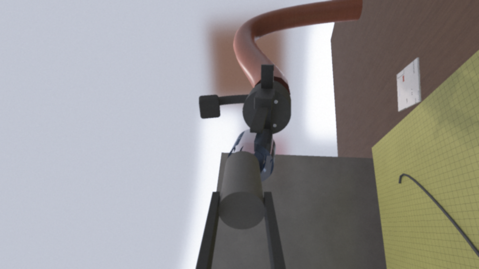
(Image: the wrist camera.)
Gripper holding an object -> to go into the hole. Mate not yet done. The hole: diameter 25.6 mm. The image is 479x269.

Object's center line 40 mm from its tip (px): (241, 200)
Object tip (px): (242, 166)
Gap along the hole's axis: 23.2 mm
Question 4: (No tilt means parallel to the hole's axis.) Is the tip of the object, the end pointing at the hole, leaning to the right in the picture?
No
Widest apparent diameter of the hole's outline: 30 px
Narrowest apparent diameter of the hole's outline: 25 px
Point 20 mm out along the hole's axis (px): (245, 176)
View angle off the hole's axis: 31.8 deg
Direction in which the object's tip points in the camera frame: [0.02, -0.36, 0.93]
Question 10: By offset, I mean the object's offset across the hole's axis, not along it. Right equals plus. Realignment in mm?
5.2 mm
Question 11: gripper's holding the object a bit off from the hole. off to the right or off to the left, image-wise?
to the left
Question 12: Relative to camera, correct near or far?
Far
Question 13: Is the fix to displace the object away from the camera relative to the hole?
Yes
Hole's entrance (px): (250, 163)
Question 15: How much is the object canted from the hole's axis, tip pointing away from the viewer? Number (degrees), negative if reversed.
+5.0
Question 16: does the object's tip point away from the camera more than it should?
yes
